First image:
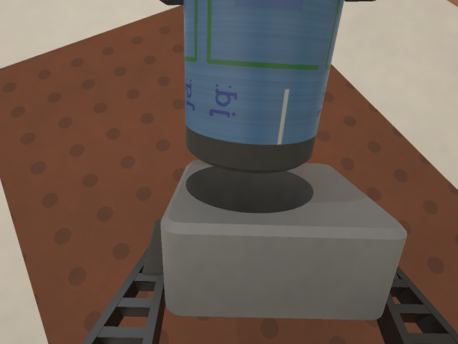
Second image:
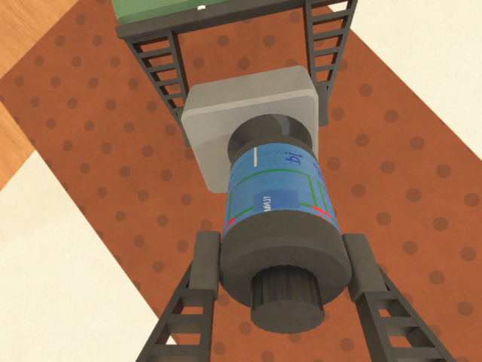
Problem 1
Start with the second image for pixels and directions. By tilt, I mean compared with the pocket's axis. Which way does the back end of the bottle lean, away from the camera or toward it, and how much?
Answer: Toward the camera, 5.5 degrees.
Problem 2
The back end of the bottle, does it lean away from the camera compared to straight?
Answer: No
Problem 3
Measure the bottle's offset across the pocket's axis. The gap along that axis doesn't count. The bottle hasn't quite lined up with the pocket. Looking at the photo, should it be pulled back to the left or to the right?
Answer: It should be pulled back to the left.
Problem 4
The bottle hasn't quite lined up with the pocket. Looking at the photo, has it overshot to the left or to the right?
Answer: It has overshot to the right.
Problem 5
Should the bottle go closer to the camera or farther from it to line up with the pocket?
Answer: Closer
